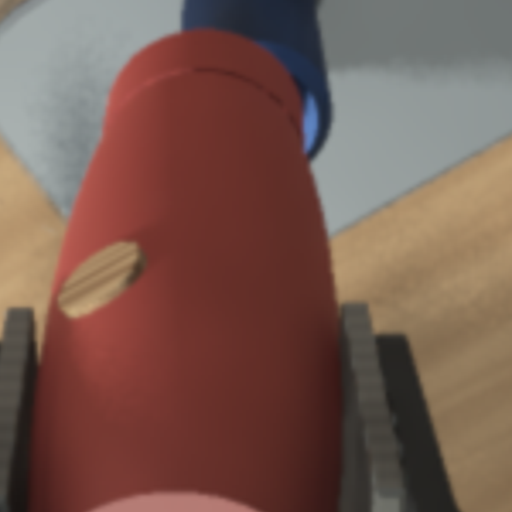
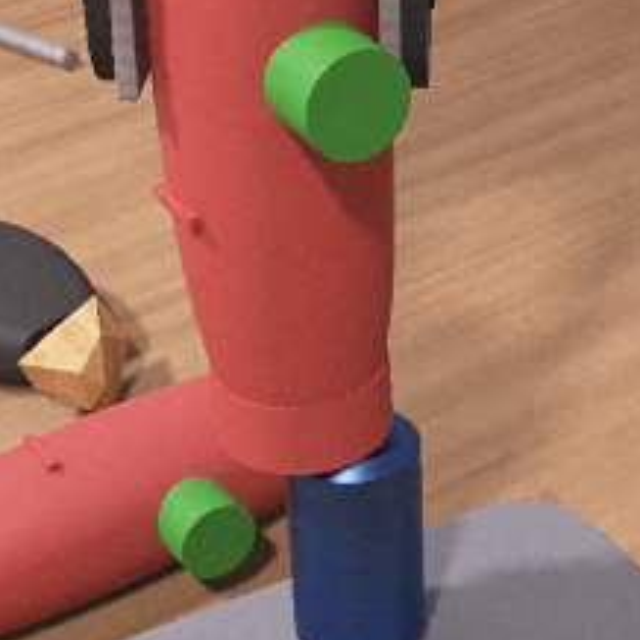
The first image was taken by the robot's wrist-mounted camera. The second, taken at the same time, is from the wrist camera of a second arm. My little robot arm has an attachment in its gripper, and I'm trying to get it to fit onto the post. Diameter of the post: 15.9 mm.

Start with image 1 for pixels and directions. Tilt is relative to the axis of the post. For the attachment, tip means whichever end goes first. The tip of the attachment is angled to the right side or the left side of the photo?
It is angled to the right side.
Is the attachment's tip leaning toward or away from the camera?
It's leaning toward the camera.
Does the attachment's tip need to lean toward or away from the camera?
It needs to lean away from the camera.
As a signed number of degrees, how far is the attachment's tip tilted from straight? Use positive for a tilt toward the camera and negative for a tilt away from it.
+2°
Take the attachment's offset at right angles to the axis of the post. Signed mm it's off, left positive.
5 mm
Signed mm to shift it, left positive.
-5 mm
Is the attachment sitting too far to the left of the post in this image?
Yes
